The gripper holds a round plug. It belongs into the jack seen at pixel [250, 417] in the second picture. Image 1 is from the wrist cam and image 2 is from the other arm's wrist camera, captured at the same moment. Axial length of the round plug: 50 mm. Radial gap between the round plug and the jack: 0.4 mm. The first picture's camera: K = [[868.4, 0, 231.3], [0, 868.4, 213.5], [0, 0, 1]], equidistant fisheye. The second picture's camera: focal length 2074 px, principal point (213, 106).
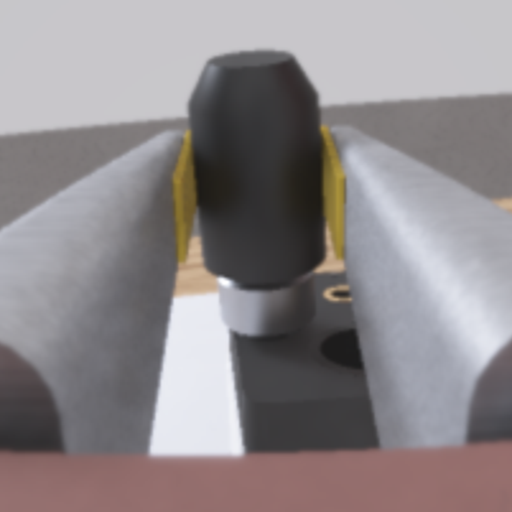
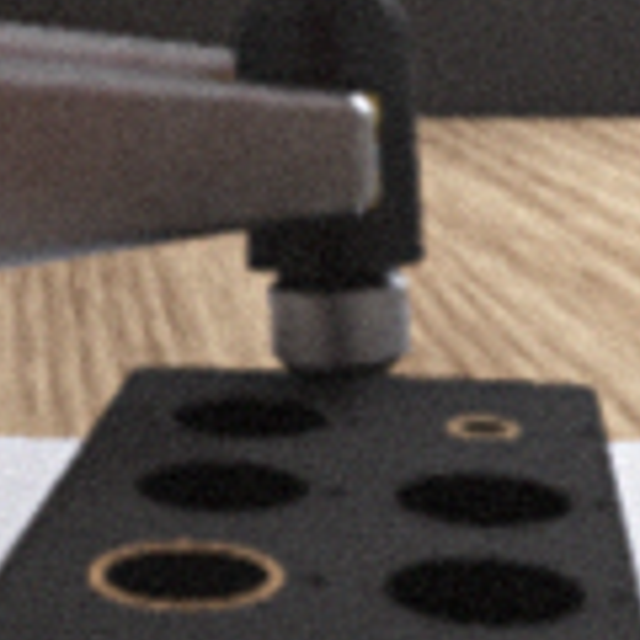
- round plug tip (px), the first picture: (269, 325)
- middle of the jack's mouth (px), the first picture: (371, 348)
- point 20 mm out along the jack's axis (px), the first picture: (372, 242)
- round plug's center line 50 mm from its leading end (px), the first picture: (250, 59)
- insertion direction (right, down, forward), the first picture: [0.04, 0.96, 0.27]
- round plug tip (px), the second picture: (342, 372)
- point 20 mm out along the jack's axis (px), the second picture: (252, 252)
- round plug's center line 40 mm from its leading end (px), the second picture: (323, 56)
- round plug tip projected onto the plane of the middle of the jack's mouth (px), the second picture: (342, 384)
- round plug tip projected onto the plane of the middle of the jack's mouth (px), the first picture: (269, 333)
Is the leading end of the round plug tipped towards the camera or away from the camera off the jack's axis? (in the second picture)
towards
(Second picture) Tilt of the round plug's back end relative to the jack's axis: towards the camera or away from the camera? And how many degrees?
away, 3 deg
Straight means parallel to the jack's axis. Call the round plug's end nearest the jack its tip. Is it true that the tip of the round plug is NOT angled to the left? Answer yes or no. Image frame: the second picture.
yes
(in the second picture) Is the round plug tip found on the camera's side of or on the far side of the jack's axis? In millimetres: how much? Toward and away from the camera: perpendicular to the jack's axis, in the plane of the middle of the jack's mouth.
far side, 16.5 mm
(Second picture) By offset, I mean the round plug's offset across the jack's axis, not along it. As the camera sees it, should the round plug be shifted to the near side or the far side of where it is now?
the near side
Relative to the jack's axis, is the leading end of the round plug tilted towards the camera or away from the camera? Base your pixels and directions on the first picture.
away
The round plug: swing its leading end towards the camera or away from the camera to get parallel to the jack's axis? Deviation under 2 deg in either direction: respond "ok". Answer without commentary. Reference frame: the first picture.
towards
